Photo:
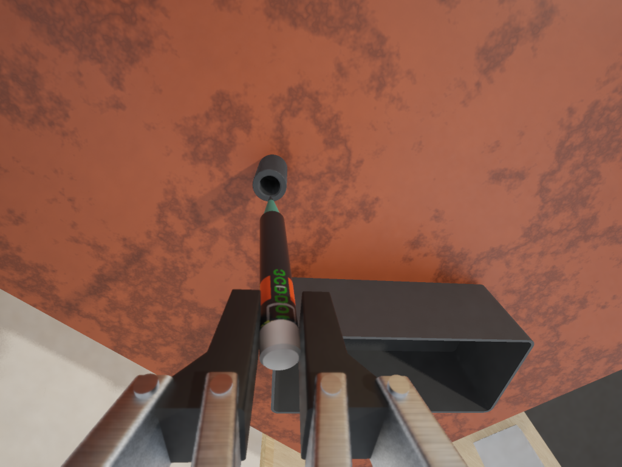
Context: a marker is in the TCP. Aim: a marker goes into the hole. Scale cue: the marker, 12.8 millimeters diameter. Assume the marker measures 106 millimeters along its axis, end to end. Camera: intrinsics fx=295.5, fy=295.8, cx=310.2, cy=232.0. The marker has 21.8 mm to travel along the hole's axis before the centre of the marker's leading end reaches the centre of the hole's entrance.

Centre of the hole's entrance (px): (269, 186)
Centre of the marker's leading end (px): (270, 197)
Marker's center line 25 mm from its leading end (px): (272, 219)
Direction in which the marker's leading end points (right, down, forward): [-0.14, -0.56, 0.82]
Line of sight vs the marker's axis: 27 degrees
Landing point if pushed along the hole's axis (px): (272, 184)

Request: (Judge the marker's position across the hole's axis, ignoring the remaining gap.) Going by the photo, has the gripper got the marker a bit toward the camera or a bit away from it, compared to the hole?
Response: A bit toward the camera, 2 mm.

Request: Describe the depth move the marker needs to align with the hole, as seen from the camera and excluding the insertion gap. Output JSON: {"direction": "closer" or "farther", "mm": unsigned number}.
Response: {"direction": "farther", "mm": 2}

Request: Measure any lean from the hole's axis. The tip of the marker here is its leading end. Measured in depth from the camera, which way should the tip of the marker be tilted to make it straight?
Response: Away from the camera

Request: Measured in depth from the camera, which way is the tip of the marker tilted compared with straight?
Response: Toward the camera

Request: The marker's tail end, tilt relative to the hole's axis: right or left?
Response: Right

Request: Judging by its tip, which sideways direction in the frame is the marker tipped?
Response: Left
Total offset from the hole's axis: 2 mm
